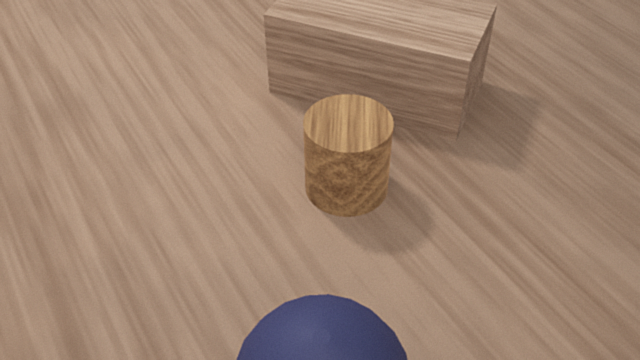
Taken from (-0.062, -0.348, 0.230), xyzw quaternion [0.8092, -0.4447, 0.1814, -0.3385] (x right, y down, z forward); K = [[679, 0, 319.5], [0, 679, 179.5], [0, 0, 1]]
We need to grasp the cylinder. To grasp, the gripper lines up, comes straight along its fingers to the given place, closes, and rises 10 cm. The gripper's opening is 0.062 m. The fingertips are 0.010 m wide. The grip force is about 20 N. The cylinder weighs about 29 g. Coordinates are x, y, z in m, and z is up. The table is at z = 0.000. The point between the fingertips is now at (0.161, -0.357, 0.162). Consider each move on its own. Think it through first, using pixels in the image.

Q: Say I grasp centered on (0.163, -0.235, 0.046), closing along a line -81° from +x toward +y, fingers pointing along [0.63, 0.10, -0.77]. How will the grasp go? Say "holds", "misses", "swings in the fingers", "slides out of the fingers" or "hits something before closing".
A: Open fingertips: (317, 62) and (446, 93)
Their height above the table: 0.046 m
Way in: clear.
Between the pads: nothing. They close 0.005 m to the side of it.
Answer: misses

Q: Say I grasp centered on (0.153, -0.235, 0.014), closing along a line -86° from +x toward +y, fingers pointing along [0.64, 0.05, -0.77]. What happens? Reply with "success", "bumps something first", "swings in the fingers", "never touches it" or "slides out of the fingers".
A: Open fingertips: (309, 124) and (426, 165)
Their height above the table: 0.014 m
Way in: clear.
The fingers overlap it by 0.038 m from their tips.
Width at the pads: 0.038 m
Once gripped, the pads press on it head-on.
Weight: about 29 g
Center of mass: (347, 155)
The pads can hold that.
Answer: success

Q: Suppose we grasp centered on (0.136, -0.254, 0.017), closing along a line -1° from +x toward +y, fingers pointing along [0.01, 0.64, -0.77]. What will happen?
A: Open fingertips: (348, 217) and (417, 136)
Their height above the table: 0.017 m
Way in: clear.
The fingers overlap it by 0.006 m from their tips.
They only catch its edge, so the first finger pushes it aside.
Answer: A finger catches its edge, and pushes it aside.
